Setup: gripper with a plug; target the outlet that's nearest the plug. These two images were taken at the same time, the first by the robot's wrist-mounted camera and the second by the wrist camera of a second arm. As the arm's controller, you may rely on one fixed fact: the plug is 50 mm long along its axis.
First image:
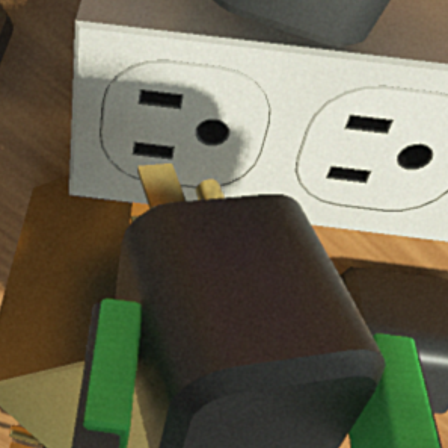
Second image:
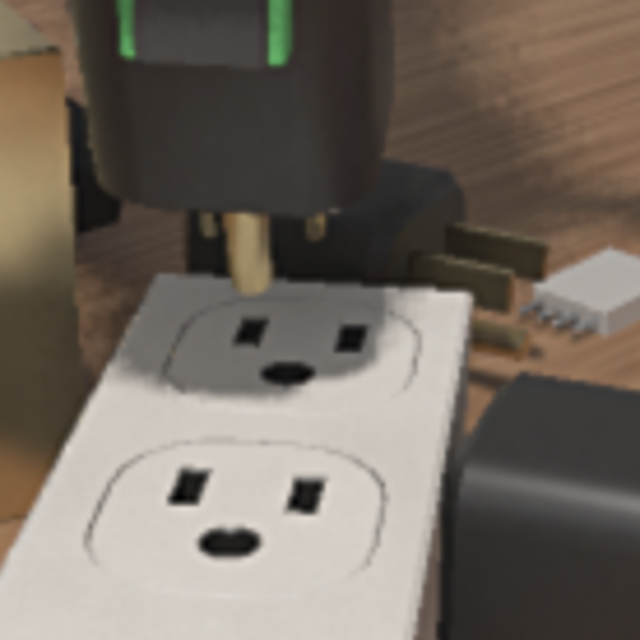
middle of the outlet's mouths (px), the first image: (182, 129)
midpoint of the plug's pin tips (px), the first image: (176, 189)
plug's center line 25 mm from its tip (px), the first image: (216, 294)
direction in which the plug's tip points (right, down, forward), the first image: [-0.20, -0.70, 0.69]
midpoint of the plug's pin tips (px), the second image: (259, 252)
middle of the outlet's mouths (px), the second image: (295, 352)
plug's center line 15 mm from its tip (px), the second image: (250, 151)
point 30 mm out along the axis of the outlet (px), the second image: (294, 119)
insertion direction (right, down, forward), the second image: [-0.02, 0.88, 0.47]
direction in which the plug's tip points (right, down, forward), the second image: [0.02, 0.70, 0.71]
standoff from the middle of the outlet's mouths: 13.0 mm
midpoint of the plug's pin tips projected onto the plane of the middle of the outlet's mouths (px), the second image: (260, 349)
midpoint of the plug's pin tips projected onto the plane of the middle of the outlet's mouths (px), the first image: (179, 145)

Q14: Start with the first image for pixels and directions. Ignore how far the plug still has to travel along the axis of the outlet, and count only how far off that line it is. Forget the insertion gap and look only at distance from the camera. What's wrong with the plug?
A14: Too far from the camera.

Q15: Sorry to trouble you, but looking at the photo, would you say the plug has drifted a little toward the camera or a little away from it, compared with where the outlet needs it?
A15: away

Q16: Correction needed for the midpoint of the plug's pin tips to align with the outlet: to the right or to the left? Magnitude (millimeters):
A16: right, 0.5 mm

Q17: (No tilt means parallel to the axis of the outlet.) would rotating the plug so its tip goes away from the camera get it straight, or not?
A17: yes

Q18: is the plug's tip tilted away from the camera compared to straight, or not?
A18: no

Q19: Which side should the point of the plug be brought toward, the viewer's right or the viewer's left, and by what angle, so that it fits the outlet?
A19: The viewer's right, 17°

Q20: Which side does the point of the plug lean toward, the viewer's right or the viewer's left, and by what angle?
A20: The viewer's left, 17°

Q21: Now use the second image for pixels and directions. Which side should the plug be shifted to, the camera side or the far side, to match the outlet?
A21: The camera side, 0.8 mm.

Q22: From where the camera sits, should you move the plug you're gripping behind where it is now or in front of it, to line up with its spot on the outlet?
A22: In front
